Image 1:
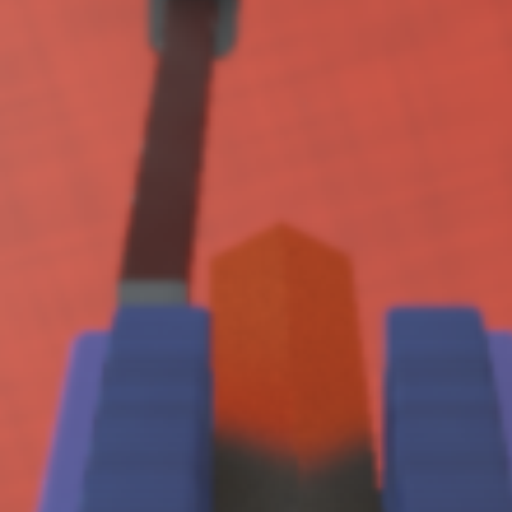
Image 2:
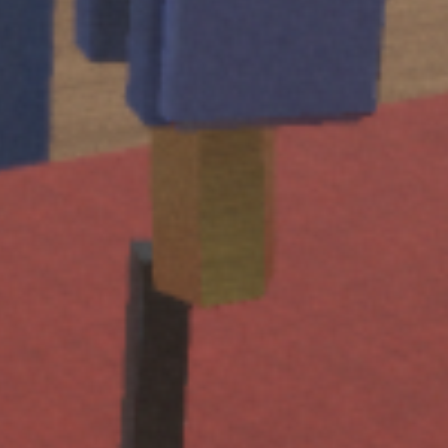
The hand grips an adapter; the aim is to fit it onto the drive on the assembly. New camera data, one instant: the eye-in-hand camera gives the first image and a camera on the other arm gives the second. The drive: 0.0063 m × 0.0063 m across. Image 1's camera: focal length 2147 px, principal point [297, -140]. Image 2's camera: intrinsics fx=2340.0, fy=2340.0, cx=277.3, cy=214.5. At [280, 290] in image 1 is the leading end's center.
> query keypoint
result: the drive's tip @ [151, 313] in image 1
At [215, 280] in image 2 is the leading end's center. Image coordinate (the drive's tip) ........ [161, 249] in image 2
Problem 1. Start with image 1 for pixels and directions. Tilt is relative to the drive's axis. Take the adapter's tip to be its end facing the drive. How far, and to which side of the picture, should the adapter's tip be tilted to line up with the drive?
3° to the right
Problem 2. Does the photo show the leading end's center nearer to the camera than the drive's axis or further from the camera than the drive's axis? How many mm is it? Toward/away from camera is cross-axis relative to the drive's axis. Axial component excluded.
Nearer, 3.7 mm
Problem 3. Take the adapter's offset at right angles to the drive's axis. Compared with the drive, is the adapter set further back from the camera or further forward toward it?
Further forward
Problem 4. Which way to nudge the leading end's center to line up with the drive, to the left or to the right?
Left
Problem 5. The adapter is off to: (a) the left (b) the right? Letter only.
b
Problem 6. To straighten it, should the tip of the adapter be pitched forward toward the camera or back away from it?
The tip should be pitched back away from the camera.
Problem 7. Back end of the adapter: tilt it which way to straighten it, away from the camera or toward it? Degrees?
Toward the camera, 5°
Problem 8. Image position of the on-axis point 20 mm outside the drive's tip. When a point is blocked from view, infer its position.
[135, 429]
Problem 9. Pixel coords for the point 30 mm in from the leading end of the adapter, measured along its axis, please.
[294, 501]
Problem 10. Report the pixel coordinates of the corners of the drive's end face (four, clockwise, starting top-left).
[116, 280], [186, 282], [186, 345], [116, 344]
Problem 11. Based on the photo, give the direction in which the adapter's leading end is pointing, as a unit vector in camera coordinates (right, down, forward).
[-0.04, -0.35, 0.93]
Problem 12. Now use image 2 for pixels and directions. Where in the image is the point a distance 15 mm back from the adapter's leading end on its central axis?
[213, 159]
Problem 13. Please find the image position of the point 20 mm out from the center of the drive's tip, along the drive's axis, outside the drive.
[170, 87]
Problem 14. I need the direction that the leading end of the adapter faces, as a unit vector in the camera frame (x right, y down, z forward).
[0.00, 0.90, 0.43]
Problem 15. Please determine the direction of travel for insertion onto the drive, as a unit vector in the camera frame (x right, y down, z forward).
[-0.07, 0.93, 0.36]
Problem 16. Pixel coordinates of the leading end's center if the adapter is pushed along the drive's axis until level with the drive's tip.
[214, 286]
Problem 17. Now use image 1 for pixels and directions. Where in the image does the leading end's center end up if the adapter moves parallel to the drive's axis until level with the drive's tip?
[280, 286]
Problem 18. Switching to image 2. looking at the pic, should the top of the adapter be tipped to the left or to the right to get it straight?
right
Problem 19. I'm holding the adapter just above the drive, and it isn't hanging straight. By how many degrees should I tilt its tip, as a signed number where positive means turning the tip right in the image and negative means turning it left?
-4°
